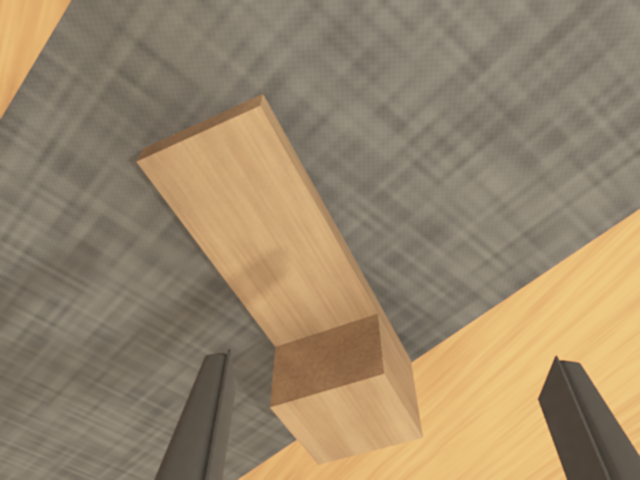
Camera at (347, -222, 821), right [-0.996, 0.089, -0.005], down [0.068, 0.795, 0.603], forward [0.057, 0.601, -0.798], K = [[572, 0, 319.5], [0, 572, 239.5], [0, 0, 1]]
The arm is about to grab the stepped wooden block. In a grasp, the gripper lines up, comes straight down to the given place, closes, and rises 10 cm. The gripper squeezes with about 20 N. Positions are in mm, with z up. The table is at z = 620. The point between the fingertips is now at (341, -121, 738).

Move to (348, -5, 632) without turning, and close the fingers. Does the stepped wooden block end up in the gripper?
No.

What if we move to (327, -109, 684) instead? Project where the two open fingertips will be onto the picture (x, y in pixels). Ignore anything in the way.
(307, 257) and (532, 262)

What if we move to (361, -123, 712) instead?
(169, 292) and (437, 297)

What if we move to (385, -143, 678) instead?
(92, 165) and (334, 171)

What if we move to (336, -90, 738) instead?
(272, 451) and (544, 456)
